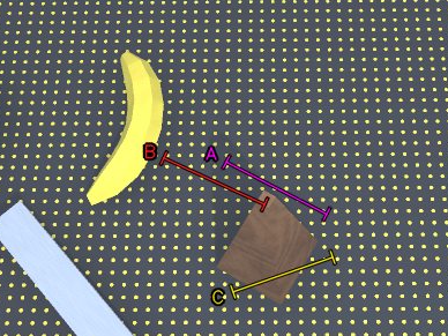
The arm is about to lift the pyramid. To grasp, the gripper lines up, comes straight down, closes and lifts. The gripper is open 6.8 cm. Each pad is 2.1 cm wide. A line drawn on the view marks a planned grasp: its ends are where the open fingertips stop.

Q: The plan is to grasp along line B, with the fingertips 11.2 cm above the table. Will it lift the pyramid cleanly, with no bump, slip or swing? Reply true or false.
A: false
